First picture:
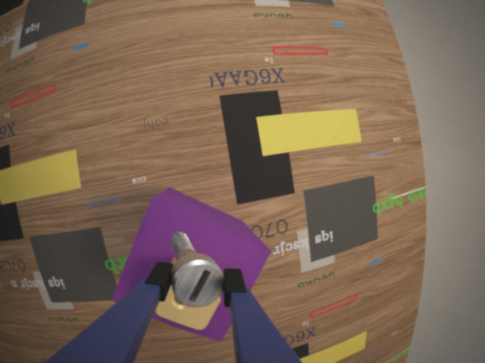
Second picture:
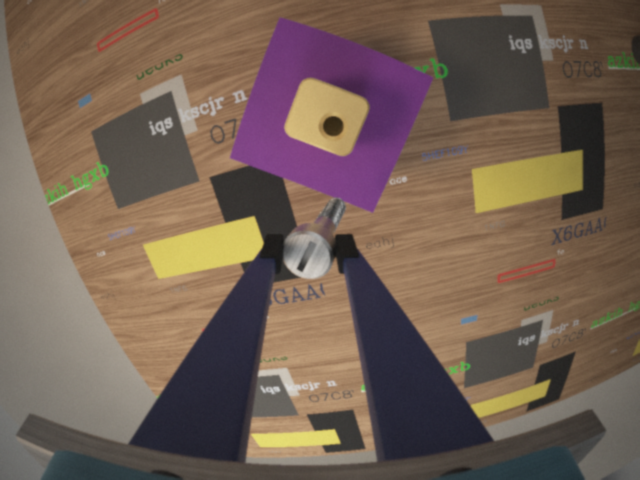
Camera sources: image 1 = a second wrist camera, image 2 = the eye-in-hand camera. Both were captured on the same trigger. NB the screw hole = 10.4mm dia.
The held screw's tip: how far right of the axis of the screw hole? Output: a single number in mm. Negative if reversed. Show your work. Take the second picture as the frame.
Tip at (336, 206), screw hole at (333, 126)
Gap along the axis ≈ 2.1 mm
Pushed straight in, it lands at (336, 205)
Its miss has a component of 4.7 px right
Scale that way ≈ 2.01 px/mm
Offset = 4.7 / 2.01 = 2.3 mm
Answer: 2.3
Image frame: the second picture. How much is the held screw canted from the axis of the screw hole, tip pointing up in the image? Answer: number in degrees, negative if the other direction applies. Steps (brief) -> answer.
Tip at (336, 206)
50 mm back along its center line: (312, 247)
If it were straight, that would be at (335, 248)
The difference has a component of 0.6 px down in the image
At about 2.45 px/mm, that's 0.6 / 2.45 = 0.2 mm
Its rear end leans asin(0.2 / 50) = 0° that way
Answer: 0
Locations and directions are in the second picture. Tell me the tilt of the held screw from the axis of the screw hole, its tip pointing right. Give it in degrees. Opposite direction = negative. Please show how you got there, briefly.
Tip at (336, 206)
50 mm back along its center line: (312, 247)
If it were straight, that would be at (335, 248)
The difference has a component of 24.0 px left
At about 2.7 px/mm, that's 24.0 / 2.7 = 8.9 mm
Its rear end leans asin(8.9 / 50) = 10° that way, so its tip points right
Answer: 10
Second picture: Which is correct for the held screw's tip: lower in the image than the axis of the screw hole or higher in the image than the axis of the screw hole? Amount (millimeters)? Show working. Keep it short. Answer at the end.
Tip at (336, 206), screw hole at (333, 126)
Gap along the axis ≈ 2.1 mm
Pushed straight in, it lands at (336, 205)
Its miss has a component of 78.9 px down in the image
Scale that way ≈ 1.96 px/mm
Offset = 78.9 / 1.96 = 40.3 mm
Answer: Lower, 40.3 mm
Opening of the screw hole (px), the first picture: (181, 300)
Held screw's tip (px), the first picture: (179, 239)
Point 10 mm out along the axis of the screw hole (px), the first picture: (181, 308)
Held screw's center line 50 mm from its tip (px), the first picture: (195, 276)
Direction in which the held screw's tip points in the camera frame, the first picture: [-0.34, -0.05, 0.94]
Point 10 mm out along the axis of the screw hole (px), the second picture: (333, 127)
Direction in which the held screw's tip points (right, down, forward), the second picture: [0.24, -0.39, 0.89]
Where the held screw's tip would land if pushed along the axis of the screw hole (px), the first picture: (179, 238)
